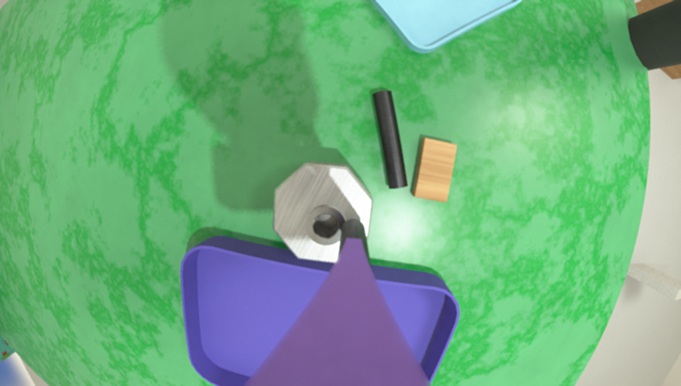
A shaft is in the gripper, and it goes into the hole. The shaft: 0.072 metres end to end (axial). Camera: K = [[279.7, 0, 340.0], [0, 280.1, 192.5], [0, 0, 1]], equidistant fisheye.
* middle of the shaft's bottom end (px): (353, 230)
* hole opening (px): (325, 226)
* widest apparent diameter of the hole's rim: 25 px
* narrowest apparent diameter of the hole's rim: 24 px
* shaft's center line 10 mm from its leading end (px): (353, 234)
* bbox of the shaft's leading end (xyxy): [341, 218, 365, 241]
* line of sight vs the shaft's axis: 16°
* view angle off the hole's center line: 16°
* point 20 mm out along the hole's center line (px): (322, 235)
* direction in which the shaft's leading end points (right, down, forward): [0.04, -0.14, 0.99]
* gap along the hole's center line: 3.8 mm
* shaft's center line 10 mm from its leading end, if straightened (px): (353, 234)
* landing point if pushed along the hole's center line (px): (353, 228)

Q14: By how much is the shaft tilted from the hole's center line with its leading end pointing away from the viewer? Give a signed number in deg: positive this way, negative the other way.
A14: 0
